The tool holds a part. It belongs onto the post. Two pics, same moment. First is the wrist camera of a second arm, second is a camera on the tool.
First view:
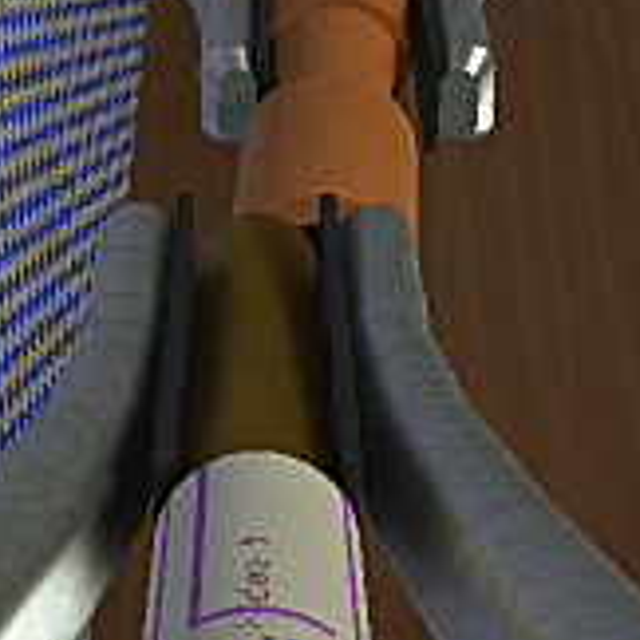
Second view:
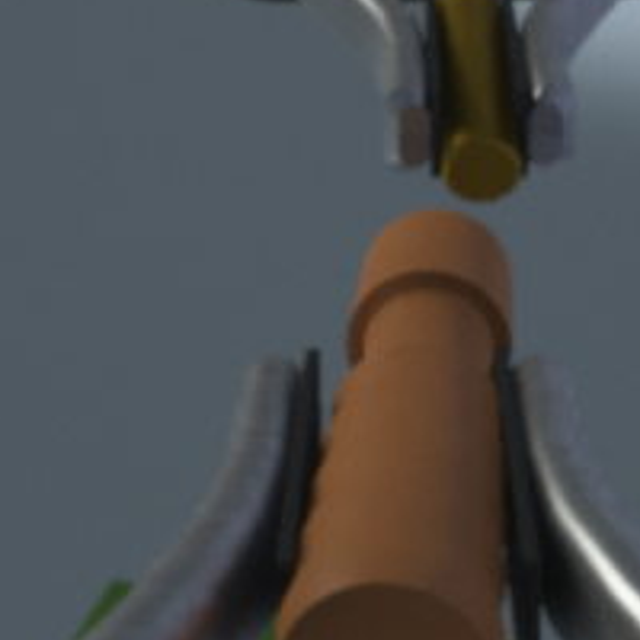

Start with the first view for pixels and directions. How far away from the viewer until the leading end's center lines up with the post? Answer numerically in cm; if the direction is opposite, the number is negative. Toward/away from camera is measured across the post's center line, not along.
-0.61
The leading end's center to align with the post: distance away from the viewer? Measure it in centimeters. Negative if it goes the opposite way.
-0.61
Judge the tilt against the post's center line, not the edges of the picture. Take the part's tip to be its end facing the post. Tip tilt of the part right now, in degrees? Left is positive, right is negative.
+5°
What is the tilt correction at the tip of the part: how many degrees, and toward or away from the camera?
17° toward the camera
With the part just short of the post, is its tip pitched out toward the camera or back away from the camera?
Back away from the camera
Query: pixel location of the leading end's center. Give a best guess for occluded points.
[321, 270]
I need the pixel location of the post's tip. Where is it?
[256, 266]
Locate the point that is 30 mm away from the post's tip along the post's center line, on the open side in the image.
[256, 152]
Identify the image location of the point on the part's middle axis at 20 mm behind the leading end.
[329, 144]
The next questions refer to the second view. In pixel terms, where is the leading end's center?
[437, 277]
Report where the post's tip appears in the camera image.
[482, 174]
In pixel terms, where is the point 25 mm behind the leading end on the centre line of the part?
[425, 371]
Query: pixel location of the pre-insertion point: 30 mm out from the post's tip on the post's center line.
[497, 335]
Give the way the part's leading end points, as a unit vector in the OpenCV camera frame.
[0.07, -0.22, 0.97]
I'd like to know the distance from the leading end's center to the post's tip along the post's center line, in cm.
1.33
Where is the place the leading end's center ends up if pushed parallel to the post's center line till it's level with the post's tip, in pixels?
[434, 211]
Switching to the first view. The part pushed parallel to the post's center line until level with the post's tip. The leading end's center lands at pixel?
[327, 331]
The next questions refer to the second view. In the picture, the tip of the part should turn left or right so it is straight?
left
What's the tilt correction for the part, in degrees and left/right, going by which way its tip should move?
3° left
